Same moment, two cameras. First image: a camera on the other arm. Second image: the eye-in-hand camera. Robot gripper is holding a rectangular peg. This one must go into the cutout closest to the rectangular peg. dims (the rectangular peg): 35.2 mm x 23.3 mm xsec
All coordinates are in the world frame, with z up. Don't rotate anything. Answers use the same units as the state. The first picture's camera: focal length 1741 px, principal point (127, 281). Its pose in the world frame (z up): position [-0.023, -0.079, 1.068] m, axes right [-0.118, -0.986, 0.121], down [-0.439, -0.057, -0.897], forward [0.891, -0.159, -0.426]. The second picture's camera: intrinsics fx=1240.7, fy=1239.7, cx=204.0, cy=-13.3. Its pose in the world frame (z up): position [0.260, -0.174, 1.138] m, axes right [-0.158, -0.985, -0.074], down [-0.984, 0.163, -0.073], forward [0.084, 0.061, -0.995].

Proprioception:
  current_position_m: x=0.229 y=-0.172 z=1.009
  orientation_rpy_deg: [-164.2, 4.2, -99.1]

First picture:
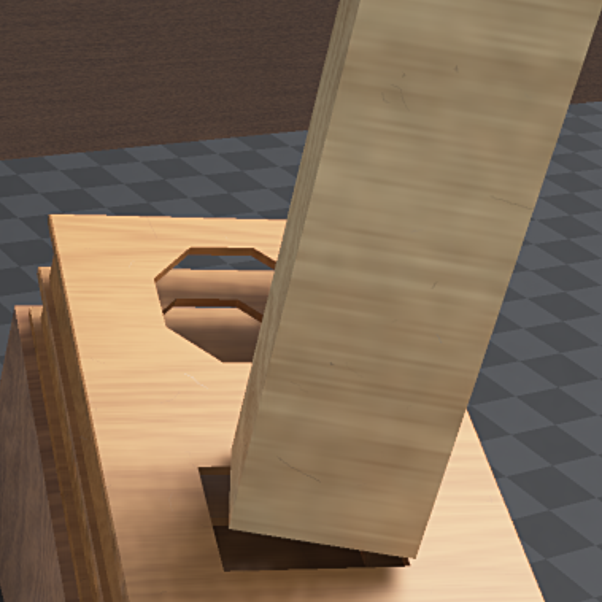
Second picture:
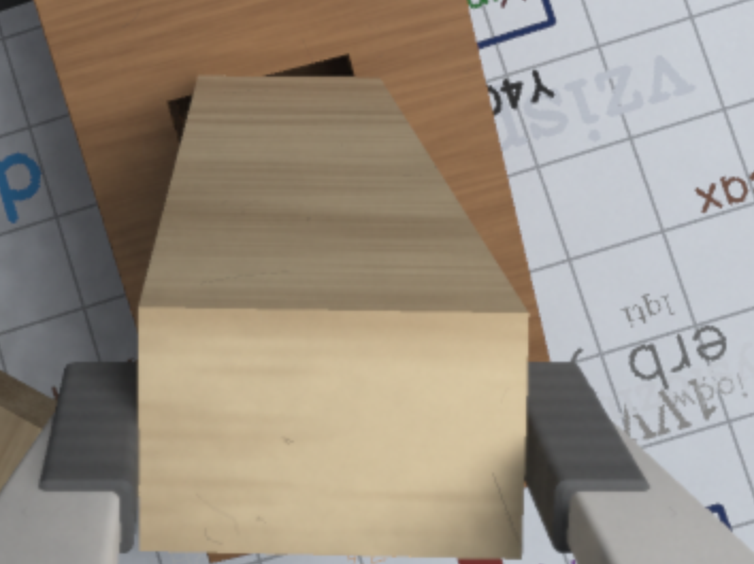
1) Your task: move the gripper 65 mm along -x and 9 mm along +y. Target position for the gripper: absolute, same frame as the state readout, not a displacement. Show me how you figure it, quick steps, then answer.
Now at x=0.229 y=-0.172 z=1.009
Move by x=-0.065 y=0.009 z=0.000
x: 0.229 - 0.065 = 0.164
y: -0.172 + 0.009 = -0.163
z: 1.009 + 0.000 = 1.009
Answer: x=0.164 y=-0.163 z=1.009
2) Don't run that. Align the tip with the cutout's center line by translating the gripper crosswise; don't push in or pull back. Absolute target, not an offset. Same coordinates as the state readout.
x=0.228 y=-0.169 z=1.009
